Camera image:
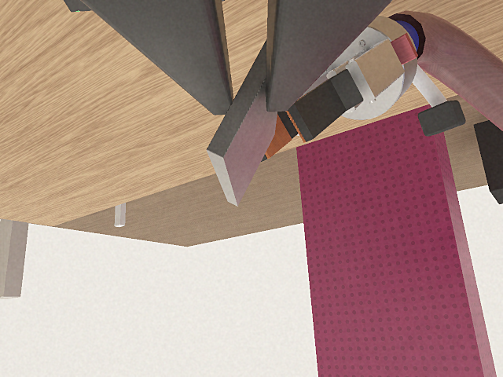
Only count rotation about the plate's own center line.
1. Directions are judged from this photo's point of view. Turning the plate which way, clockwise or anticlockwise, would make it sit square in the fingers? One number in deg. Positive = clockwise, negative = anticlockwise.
-30

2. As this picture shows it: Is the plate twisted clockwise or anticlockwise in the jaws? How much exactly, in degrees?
clockwise, 30°

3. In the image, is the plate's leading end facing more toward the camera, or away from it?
away
